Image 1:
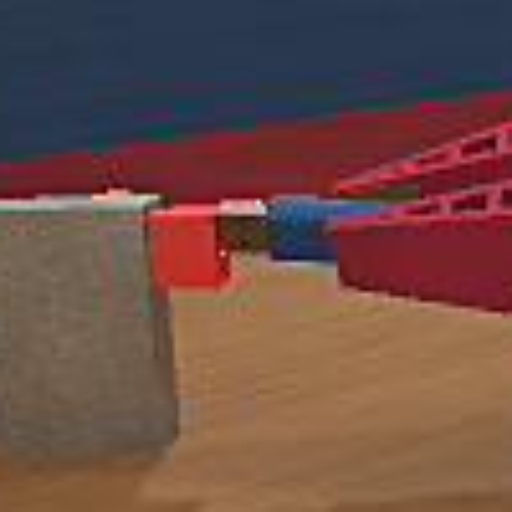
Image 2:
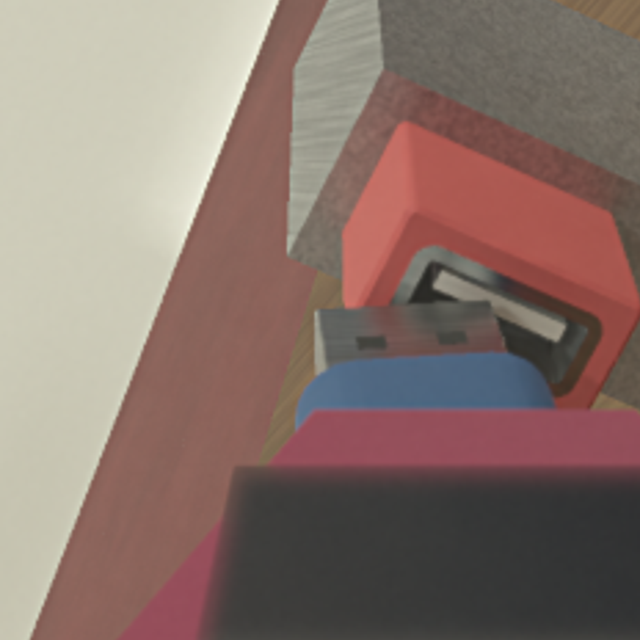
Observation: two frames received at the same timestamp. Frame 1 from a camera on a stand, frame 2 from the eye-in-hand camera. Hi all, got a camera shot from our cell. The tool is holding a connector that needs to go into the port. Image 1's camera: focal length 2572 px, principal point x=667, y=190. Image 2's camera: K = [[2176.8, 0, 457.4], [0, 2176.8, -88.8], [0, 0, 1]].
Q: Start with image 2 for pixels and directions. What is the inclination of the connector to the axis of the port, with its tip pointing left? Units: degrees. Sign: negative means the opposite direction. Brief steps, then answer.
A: Tip at x=402, y=333
10 mm back along its center line: x=419, y=403
If it were straight, that would be at x=408, y=402
The difference has a component of 11.1 px right
At about 15.77 px/mm, that's 11.1 / 15.77 = 0.7 mm
Its rear end leans asin(0.7 / 10) = 4° that way, so its tip points left
Answer: 4

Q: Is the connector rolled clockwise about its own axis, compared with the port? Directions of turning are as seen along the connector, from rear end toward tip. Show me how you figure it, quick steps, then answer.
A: Across its tip, its midline runs from x=314, y=338 to x=490, y=328
Matched to the port, that would run from x=323, y=301 to x=481, y=364
So it's rolled about 27° counterclockwise
Answer: No

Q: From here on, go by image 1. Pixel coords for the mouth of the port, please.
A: x=223, y=247

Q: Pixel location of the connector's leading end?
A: x=220, y=227

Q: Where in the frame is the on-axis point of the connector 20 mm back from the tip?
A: x=303, y=230

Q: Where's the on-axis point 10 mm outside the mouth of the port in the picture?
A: x=264, y=246

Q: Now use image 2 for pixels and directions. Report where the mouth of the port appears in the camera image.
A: x=495, y=322

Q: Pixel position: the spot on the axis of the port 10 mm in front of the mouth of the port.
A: x=506, y=390

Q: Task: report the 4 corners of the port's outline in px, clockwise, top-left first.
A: x=430, y=258, x=589, y=328, x=558, y=385, x=399, y=316

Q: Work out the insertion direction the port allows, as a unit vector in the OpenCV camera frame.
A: [-0.06, -0.25, 0.97]

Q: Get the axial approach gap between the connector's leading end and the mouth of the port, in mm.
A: 0.6 mm

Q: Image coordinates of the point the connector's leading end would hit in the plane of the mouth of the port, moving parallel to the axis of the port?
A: x=402, y=329

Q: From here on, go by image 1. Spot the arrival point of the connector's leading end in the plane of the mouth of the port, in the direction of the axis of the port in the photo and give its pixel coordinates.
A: x=218, y=227
